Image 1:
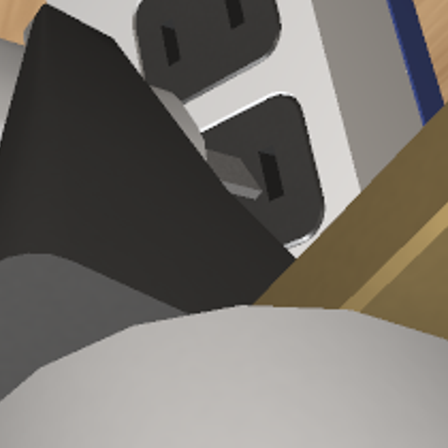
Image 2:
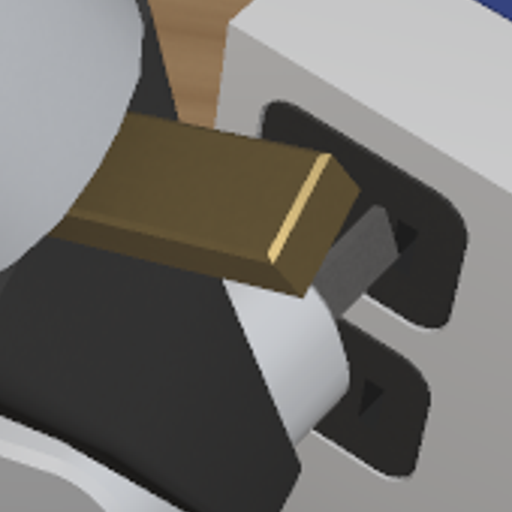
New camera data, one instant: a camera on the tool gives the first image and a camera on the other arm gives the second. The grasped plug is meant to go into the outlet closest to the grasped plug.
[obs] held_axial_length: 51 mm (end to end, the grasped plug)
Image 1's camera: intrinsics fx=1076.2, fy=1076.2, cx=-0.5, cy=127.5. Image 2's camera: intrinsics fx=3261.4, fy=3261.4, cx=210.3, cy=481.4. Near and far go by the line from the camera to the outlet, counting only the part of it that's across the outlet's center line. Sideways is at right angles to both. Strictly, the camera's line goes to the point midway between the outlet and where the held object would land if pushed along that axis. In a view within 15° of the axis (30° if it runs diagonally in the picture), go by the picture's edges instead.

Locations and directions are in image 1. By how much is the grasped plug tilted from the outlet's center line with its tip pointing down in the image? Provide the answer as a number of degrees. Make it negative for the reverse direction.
2
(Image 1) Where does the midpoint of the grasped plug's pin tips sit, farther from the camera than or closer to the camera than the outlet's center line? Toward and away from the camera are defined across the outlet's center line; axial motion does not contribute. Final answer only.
closer
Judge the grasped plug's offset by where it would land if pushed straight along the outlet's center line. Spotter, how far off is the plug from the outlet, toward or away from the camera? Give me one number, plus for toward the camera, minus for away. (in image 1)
+1.5 mm
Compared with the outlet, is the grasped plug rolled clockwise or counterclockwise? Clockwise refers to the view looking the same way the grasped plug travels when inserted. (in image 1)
counterclockwise
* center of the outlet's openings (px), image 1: (235, 188)
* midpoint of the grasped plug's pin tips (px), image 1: (220, 211)
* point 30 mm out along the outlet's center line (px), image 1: (75, 155)
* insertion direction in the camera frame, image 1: [0.79, 0.17, 0.59]
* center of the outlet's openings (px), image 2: (354, 218)
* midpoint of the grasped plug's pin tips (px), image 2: (340, 216)
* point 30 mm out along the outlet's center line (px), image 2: (183, 384)
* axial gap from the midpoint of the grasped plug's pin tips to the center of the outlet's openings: 3.9 mm
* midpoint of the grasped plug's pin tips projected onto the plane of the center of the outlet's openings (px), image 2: (361, 196)
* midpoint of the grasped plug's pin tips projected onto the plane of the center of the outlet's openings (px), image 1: (238, 214)
